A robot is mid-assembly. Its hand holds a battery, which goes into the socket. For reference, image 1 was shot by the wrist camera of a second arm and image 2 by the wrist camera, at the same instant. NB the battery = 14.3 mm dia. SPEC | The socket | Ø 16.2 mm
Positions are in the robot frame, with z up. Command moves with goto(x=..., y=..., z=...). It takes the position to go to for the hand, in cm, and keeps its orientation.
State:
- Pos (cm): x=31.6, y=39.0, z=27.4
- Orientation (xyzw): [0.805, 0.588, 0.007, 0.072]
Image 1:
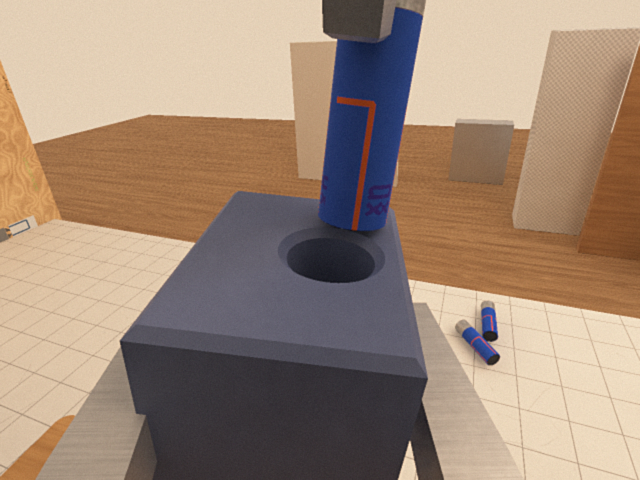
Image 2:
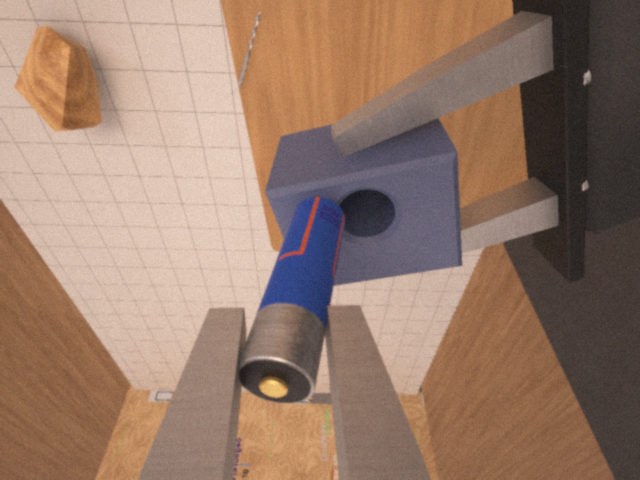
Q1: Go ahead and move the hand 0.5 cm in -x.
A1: goto(x=31.1, y=39.0, z=27.4)
